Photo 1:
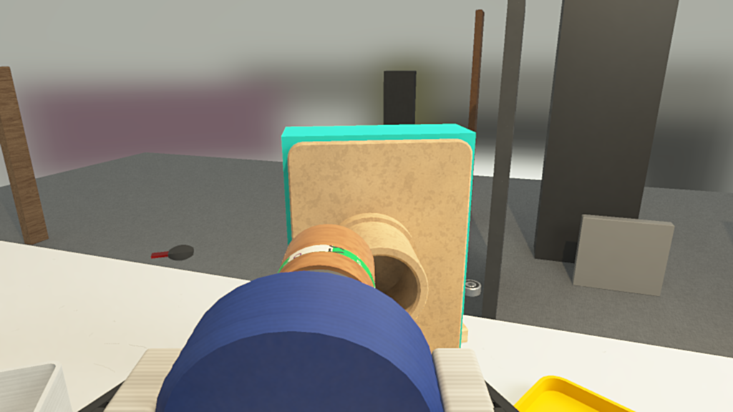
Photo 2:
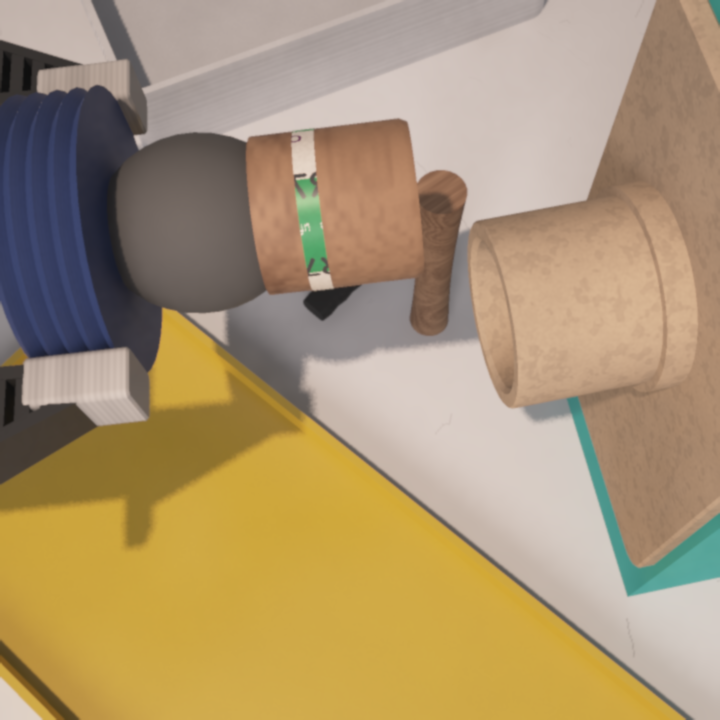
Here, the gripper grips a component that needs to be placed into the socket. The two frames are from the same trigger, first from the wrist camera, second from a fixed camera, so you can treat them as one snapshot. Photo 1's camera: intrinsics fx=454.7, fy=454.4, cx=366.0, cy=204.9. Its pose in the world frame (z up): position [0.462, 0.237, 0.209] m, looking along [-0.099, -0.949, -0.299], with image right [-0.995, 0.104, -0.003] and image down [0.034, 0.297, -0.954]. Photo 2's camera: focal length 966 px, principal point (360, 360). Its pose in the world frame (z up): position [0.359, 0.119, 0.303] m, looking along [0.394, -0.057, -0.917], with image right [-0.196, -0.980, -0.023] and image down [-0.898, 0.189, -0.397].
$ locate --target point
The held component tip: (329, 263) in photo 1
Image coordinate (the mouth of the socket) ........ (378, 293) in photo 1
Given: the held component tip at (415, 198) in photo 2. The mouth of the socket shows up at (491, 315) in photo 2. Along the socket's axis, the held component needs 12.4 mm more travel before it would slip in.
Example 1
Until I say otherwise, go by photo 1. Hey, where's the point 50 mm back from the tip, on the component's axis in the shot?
(313, 359)
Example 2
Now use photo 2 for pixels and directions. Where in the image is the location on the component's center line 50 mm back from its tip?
(163, 228)
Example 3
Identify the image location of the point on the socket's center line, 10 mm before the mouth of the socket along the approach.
(444, 324)
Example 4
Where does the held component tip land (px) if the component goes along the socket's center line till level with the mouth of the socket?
(476, 186)
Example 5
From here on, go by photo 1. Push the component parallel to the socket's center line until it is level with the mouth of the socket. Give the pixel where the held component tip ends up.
(328, 249)
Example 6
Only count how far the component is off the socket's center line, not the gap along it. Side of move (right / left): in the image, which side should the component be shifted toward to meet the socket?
Right
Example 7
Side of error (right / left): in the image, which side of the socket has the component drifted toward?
Left
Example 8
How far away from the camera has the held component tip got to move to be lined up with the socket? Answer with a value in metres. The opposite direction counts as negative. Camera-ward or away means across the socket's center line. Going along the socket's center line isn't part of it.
0.0220
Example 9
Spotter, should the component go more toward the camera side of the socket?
No
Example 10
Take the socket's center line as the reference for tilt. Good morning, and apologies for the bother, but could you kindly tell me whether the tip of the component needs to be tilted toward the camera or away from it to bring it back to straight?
Away
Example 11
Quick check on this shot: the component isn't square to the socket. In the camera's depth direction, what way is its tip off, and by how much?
Toward the camera, 2°
